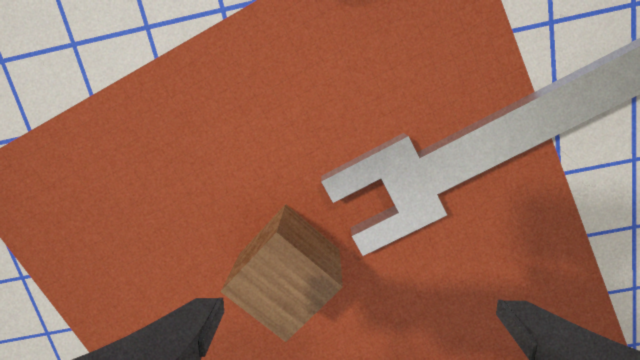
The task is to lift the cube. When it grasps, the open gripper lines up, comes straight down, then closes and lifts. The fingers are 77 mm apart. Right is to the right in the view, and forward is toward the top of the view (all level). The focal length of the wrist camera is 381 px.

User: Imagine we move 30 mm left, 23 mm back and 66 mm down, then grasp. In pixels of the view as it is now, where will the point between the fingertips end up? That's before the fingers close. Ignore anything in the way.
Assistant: (282, 267)

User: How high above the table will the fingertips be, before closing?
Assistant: 17 mm

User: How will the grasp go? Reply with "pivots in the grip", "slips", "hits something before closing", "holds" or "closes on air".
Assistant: holds
